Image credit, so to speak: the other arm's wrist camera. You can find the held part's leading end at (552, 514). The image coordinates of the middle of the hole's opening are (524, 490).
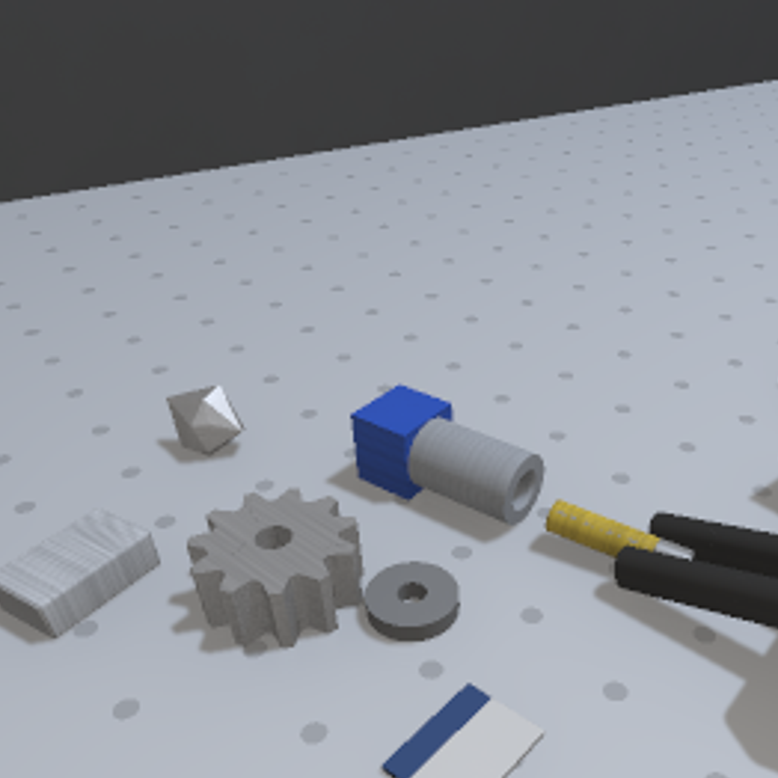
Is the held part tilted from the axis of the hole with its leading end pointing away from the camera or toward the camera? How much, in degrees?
toward, 6 deg

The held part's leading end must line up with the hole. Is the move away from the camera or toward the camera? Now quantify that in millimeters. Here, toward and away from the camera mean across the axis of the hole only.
Can't tell exactly from this view: probably between 7.0 mm toward and 3.0 mm away. A closer look or another angle would help.
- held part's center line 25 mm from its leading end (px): (627, 544)
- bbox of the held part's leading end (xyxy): [544, 499, 559, 529]
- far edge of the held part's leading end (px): (556, 516)
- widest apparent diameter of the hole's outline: 36 px
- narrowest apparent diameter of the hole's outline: 15 px
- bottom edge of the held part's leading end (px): (546, 529)
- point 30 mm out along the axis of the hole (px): (608, 524)
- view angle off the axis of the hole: 66 deg
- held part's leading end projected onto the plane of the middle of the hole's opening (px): (519, 501)
